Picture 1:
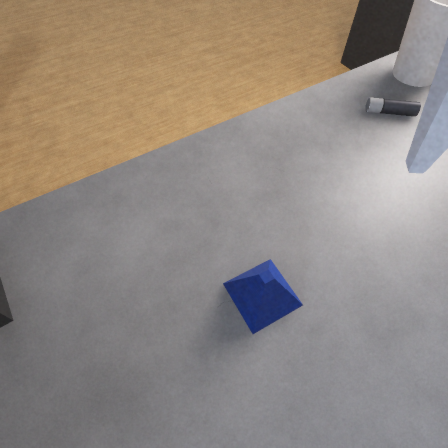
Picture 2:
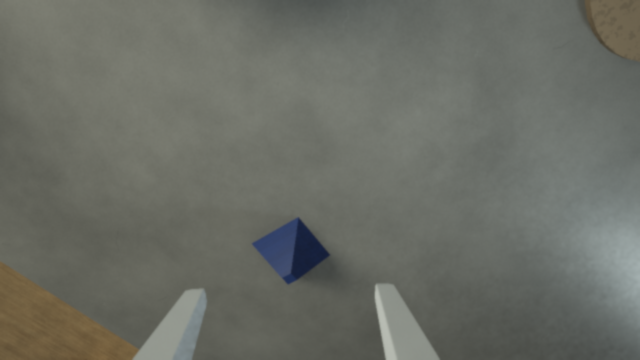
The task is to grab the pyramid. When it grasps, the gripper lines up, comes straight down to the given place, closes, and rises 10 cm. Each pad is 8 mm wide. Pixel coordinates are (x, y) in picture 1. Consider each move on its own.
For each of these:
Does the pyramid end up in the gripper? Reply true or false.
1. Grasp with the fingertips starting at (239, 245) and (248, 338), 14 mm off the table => false
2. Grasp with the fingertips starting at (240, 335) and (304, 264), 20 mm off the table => false
